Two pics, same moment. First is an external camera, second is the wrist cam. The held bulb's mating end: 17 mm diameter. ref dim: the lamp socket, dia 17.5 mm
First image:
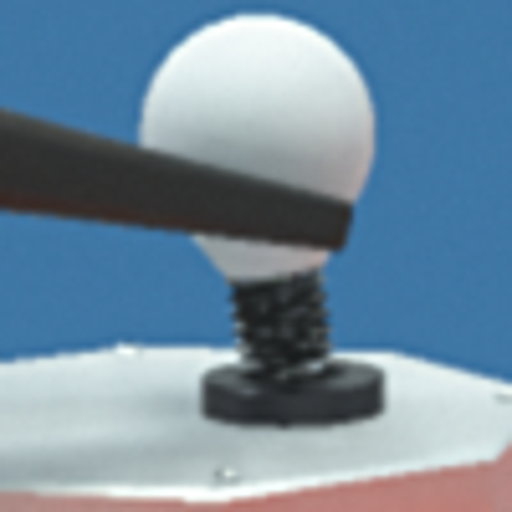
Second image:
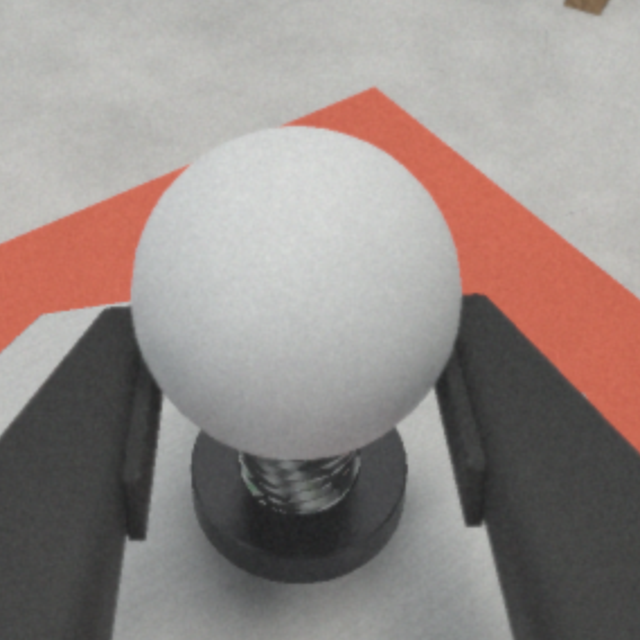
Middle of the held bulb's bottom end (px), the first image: (286, 368)
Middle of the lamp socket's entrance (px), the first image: (293, 373)
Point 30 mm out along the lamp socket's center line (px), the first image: (289, 192)
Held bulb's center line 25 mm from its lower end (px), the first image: (268, 218)
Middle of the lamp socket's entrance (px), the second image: (299, 459)
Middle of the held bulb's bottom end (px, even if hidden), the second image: (299, 462)
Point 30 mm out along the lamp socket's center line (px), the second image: (302, 315)
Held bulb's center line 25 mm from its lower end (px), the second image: (297, 359)
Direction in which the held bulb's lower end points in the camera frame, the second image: [0.01, 0.71, 0.70]
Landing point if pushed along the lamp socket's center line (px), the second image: (299, 466)
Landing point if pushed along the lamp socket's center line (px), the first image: (286, 373)
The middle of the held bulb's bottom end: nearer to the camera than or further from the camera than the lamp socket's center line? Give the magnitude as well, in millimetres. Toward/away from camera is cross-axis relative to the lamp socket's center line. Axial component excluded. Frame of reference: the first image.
0 mm
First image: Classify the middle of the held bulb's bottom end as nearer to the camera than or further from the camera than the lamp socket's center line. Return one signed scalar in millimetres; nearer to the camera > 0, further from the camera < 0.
0
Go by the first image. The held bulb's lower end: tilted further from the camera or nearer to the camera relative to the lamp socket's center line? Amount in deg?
0 deg
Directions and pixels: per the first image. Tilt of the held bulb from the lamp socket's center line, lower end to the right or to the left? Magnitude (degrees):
6 deg right
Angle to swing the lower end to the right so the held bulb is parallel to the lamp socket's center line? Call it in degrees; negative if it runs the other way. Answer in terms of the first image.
-6
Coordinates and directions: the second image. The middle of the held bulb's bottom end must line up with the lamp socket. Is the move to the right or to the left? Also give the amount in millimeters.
0 mm
